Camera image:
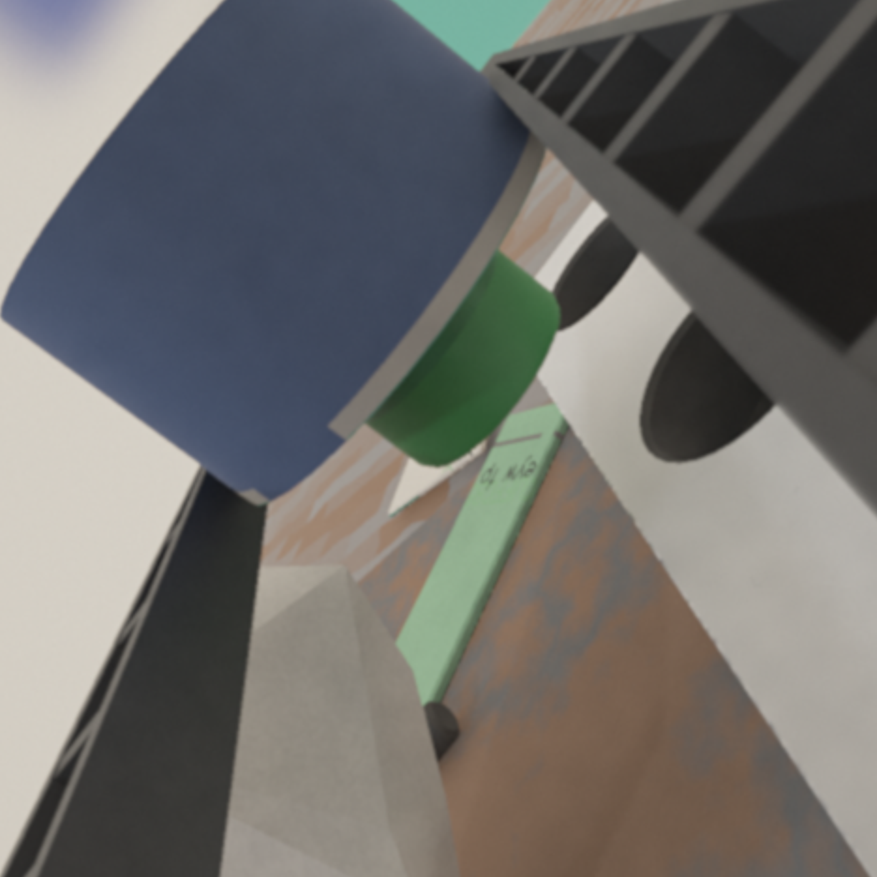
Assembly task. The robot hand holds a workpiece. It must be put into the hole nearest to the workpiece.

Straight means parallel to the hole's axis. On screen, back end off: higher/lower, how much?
Higher, 3°
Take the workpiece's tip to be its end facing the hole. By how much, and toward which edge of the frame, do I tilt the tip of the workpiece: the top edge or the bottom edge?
3° toward the top edge
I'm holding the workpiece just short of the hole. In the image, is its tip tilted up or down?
Down
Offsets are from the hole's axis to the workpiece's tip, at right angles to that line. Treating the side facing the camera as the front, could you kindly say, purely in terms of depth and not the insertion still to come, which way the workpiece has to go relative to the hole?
Toward the front
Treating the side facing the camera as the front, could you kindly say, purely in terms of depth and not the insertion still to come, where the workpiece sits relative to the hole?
Behind it
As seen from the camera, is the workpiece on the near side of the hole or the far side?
far
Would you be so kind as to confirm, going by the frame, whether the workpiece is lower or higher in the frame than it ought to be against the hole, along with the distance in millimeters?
Lower, 20.7 mm
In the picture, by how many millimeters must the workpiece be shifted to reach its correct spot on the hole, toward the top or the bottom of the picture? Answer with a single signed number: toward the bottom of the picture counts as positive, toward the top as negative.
-20.7 mm
